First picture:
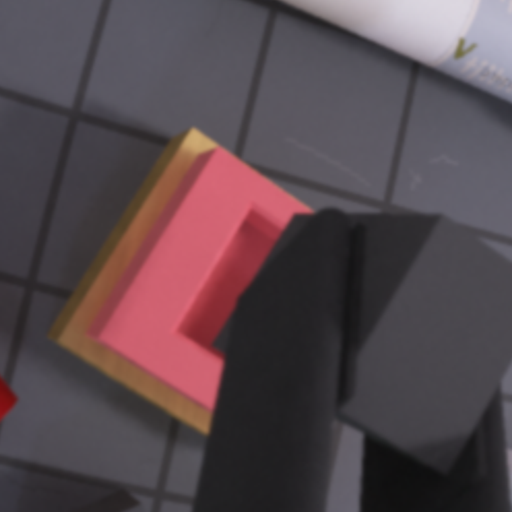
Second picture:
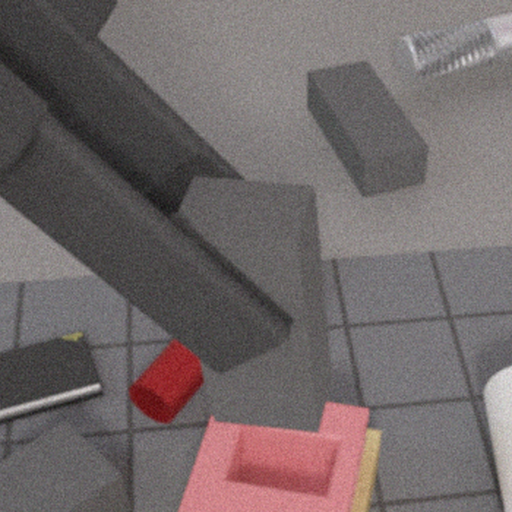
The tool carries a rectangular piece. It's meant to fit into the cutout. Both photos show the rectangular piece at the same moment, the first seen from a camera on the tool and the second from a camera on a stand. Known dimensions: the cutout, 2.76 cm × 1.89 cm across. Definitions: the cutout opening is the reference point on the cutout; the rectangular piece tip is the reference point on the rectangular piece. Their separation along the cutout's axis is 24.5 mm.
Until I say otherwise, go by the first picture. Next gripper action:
Swing the rectangular piece's back end 4° toward the top of the picture and 3° further from the camera, pivoting on its leading end. Shift the rectangular piece 0.18 cm toward the top of the picture and 0.09 cm further from the camera. Then push it straight in.
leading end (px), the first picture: (295, 306)
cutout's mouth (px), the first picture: (255, 295)
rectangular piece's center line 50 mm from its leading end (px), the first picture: (407, 336)
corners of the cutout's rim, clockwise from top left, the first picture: (252, 207), (330, 260), (259, 383), (177, 330)
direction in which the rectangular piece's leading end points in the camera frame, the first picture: [-0.35, 0.11, 0.93]
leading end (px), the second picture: (274, 400)
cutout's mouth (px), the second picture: (283, 457)
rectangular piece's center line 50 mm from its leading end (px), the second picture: (250, 251)
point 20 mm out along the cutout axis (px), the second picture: (282, 412)
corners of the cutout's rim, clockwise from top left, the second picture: (242, 422), (340, 438), (326, 494), (225, 478)
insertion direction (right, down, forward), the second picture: [-0.06, 0.66, 0.75]
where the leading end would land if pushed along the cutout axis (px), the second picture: (276, 457)
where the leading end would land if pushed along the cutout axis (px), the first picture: (250, 304)

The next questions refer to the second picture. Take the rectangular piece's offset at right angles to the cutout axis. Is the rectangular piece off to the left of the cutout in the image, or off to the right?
It's off to the left.

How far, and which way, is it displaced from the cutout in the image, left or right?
1.9 mm left
